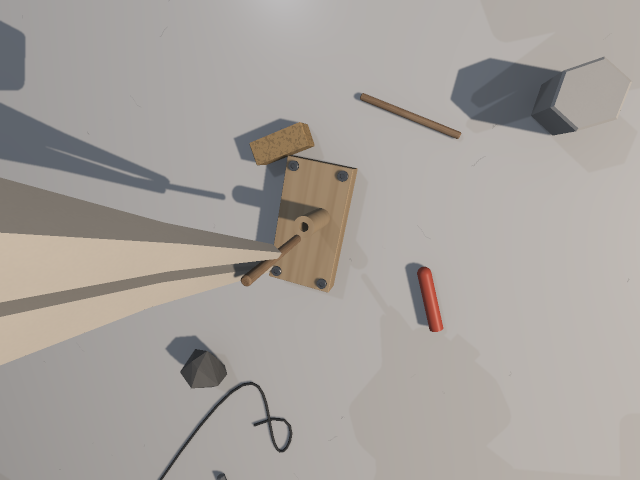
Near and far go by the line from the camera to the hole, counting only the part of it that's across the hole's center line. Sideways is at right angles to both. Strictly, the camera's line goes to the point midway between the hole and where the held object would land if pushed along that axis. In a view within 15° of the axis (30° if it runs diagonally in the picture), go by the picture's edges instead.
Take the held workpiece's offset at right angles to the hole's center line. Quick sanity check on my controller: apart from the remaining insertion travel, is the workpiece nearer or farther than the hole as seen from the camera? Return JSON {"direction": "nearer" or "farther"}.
{"direction": "farther"}

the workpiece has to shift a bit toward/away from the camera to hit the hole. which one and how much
toward, 2.9 mm

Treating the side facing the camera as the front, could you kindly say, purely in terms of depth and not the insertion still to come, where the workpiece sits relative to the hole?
Behind it

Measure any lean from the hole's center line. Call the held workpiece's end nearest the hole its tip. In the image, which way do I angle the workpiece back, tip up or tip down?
Tip down

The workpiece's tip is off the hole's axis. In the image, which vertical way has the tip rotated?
Up

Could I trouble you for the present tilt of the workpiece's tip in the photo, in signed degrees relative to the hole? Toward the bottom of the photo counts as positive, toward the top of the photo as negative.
-3°

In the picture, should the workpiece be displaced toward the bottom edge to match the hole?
No

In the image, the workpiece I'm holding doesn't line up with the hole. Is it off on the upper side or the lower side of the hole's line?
lower

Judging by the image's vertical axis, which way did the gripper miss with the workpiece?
Down
